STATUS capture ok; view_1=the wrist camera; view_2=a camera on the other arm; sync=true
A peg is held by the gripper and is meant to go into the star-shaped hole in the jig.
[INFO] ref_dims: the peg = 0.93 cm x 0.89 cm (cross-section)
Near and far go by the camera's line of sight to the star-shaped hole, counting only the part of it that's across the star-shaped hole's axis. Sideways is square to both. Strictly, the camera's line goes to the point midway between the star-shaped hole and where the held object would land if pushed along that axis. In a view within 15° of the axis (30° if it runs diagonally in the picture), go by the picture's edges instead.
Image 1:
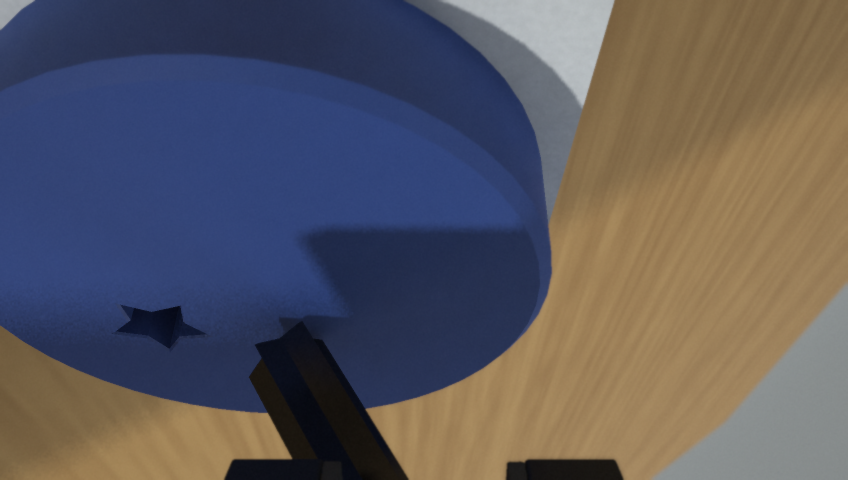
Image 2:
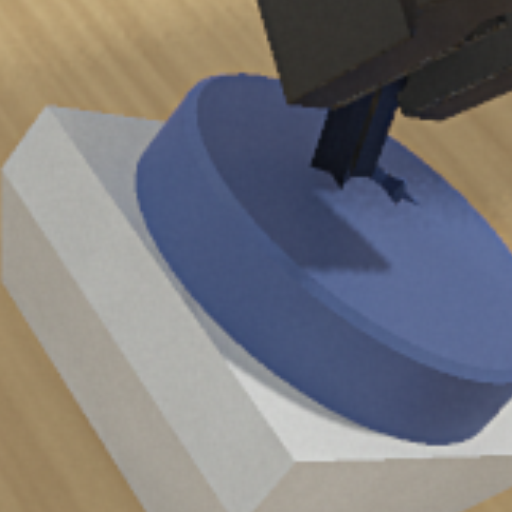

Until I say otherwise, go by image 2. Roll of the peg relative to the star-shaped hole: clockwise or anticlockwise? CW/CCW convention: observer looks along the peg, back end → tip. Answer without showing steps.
Anticlockwise
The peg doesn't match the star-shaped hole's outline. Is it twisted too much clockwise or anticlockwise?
anticlockwise
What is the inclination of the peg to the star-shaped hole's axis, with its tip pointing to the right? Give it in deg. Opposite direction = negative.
12
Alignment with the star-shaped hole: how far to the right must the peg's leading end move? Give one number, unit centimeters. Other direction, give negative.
0.76
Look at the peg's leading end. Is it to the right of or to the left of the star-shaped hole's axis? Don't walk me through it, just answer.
Left
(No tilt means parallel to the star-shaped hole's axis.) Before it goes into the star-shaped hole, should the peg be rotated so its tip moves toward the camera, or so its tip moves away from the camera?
It should be rotated so its tip moves toward the camera.
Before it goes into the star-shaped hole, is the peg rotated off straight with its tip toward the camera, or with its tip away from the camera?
It's rotated with its tip away from the camera.
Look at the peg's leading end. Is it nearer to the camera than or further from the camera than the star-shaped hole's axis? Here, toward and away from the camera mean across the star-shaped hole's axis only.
Nearer
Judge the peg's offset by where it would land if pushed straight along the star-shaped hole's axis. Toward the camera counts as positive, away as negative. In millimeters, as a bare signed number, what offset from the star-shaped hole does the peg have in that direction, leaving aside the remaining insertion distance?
12.3
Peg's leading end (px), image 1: (282, 348)
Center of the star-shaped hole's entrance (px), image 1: (158, 327)
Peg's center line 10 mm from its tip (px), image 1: (322, 417)
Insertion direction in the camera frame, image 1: [0.00, -0.81, 0.59]
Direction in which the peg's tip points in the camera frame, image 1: [-0.52, -0.66, 0.54]
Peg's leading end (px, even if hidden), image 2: (340, 165)
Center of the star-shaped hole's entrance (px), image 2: (391, 184)
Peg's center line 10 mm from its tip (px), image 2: (355, 123)
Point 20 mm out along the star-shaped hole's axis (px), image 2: (470, 87)
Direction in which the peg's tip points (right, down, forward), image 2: [-0.10, 0.66, 0.74]
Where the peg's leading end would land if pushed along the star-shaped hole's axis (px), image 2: (332, 175)
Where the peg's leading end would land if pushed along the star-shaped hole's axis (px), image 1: (284, 331)
